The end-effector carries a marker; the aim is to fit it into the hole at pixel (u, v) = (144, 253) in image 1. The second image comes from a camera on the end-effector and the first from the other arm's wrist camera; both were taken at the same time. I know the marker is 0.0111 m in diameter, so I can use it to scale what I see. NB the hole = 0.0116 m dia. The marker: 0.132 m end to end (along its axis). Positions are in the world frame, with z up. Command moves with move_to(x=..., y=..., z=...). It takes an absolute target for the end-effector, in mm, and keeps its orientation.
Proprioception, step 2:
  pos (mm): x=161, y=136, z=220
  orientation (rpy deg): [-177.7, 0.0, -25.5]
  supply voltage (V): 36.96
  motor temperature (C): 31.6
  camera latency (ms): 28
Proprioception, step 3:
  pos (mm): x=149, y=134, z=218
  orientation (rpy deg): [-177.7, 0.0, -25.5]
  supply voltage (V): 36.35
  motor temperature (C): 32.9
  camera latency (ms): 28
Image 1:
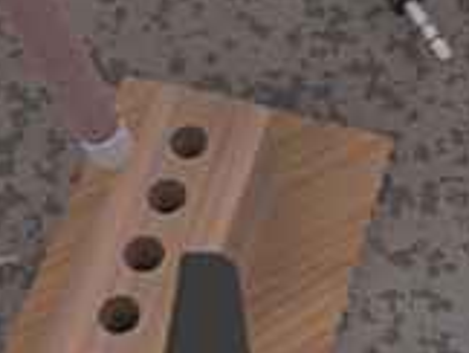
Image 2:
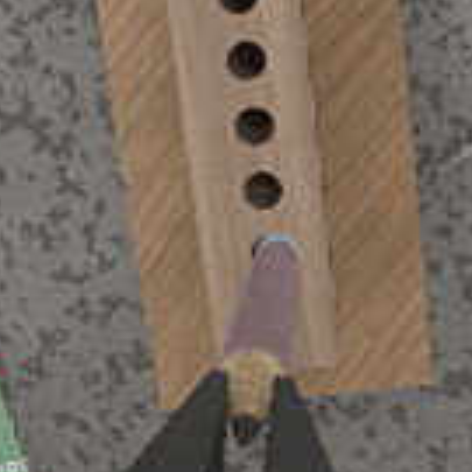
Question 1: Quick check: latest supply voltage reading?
36.35 V

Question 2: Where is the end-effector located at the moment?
x=149, y=134, z=218

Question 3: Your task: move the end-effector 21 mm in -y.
move_to(x=149, y=113, z=218)

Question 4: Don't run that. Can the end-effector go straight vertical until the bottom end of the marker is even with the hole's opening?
move_to(x=149, y=134, z=180)
